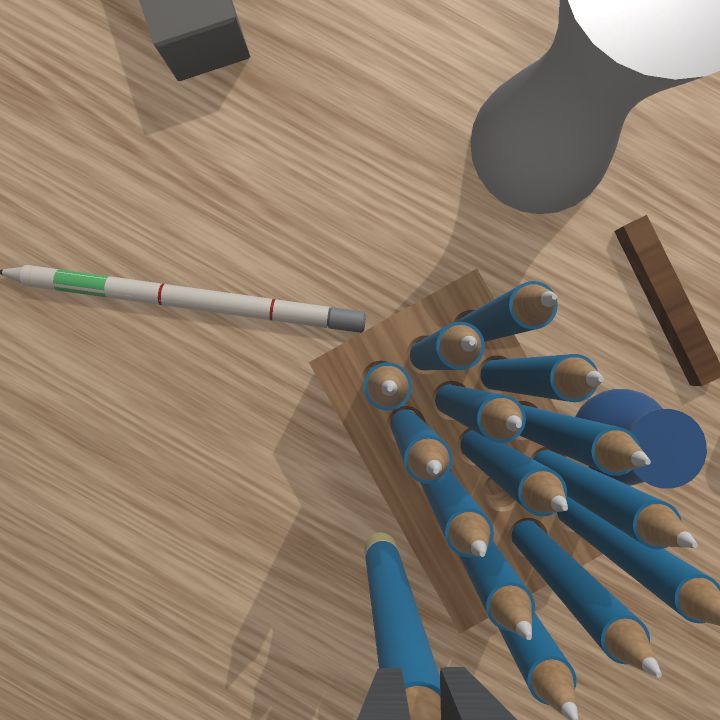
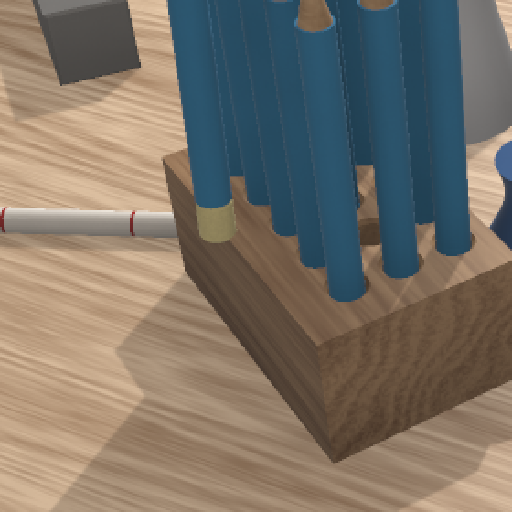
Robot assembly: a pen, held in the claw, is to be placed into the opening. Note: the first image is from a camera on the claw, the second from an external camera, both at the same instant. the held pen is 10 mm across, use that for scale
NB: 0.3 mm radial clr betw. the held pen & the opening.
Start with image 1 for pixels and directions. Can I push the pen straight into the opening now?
Not yet. Swing the pen's rear end 2° left, pivoting on its leading end. Shift the pen 40.7 mm right and 15.0 mm up in the image. Then push it straight in.
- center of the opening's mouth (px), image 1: [502, 491]
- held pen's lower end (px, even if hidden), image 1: [380, 548]
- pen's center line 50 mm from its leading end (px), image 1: [391, 598]
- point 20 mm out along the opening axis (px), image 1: [515, 503]
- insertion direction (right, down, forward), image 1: [0.01, 0.01, 1.00]
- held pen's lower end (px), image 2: [218, 234]
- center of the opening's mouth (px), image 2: [370, 231]
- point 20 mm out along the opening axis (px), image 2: [365, 176]
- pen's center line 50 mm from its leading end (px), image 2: [197, 78]
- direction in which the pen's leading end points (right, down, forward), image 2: [-0.01, 0.78, 0.63]
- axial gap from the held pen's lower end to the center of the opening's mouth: 14.4 mm
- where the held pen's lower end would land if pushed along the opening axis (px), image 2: [225, 274]
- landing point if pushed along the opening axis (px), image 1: [379, 536]
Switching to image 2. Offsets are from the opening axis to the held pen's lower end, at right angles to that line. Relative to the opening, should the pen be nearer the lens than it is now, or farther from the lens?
Farther
